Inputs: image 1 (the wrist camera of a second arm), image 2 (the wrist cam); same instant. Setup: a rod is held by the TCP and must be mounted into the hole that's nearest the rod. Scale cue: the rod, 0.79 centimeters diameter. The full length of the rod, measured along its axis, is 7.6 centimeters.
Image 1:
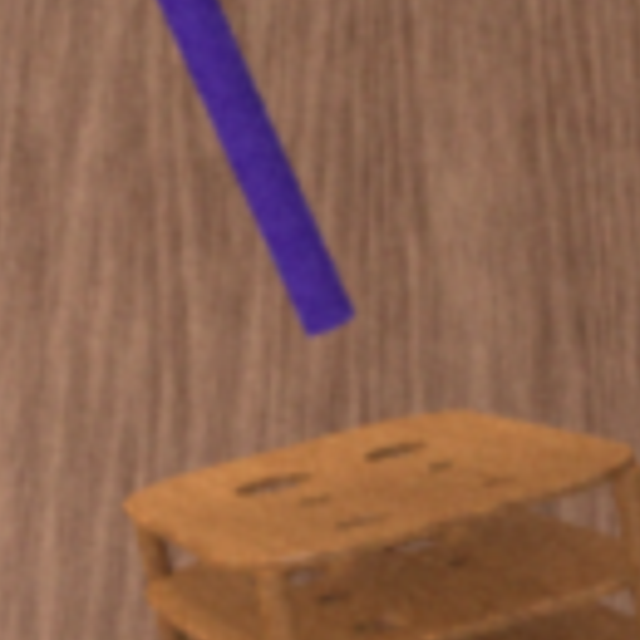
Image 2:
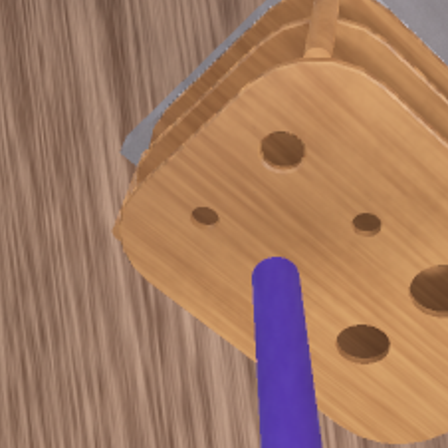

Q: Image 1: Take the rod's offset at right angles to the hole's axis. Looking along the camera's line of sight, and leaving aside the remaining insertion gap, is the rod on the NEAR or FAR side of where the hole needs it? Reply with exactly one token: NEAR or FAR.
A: FAR

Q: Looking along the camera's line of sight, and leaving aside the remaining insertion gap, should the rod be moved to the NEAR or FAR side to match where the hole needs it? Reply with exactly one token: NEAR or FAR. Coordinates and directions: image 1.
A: NEAR

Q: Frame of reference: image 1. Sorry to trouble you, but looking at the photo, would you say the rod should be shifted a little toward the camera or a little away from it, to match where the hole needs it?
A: toward

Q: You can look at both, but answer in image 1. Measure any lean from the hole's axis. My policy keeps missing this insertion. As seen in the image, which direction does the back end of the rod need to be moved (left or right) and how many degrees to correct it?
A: Right, 12.2 degrees

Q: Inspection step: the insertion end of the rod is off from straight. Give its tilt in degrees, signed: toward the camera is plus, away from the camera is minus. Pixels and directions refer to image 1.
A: -3.1°

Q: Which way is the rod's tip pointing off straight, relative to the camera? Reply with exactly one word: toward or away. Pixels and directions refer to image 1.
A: away

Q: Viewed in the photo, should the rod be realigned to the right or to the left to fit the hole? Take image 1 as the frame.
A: Left

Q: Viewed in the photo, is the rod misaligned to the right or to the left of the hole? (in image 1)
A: Right

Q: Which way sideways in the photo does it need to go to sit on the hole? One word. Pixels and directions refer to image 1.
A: left
